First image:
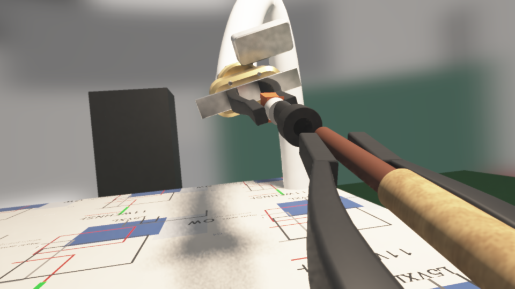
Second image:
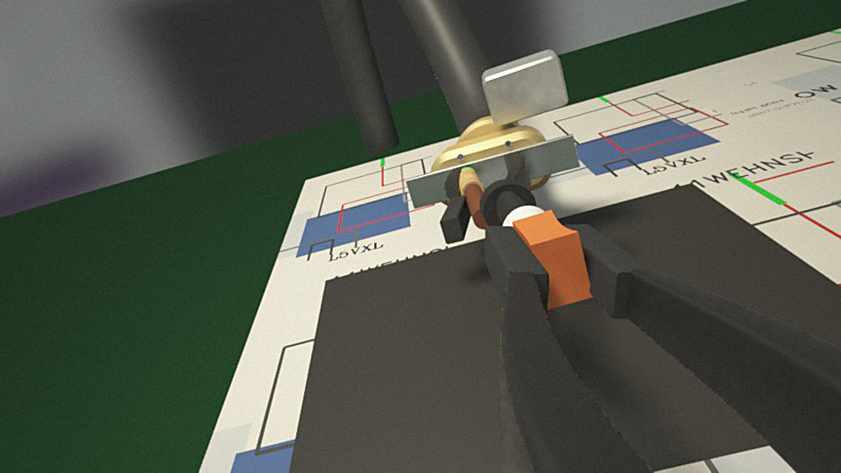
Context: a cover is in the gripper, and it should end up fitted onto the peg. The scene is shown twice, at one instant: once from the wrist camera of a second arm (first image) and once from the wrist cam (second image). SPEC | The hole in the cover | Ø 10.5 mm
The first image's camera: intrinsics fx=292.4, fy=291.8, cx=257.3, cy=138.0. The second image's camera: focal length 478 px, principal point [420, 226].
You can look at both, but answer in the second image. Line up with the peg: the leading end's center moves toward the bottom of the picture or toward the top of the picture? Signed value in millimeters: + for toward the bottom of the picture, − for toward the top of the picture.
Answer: 7.2

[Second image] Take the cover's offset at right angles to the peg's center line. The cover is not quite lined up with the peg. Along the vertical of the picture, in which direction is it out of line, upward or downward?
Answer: Upward

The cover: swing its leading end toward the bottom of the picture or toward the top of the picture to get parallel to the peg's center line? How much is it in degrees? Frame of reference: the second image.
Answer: 0°

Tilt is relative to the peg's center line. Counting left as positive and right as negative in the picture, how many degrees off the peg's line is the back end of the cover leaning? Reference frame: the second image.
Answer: -2°

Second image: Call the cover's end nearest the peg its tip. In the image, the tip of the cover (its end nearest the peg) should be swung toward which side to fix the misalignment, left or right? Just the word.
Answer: right
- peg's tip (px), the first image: [322, 136]
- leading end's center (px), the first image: [303, 127]
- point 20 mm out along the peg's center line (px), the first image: [310, 127]
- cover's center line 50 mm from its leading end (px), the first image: [279, 111]
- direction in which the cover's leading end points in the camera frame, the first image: [0.18, 0.25, -0.95]
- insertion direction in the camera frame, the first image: [0.15, 0.26, -0.95]
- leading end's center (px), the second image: [504, 204]
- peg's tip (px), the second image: [484, 218]
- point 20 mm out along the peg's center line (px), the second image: [489, 230]
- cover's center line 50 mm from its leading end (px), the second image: [530, 234]
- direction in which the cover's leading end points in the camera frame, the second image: [0.00, -0.25, 0.97]
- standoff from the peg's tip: 2.4 mm
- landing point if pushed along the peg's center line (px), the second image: [503, 202]
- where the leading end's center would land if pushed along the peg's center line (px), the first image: [304, 128]

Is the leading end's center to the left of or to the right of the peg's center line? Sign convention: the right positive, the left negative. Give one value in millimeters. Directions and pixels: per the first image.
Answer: -10.1

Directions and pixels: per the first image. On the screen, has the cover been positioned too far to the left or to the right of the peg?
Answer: It has been positioned too far to the left.

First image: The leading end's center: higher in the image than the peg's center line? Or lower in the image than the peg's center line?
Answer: higher

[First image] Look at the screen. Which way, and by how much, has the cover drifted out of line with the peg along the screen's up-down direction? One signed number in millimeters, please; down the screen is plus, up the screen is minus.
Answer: -4.3 mm
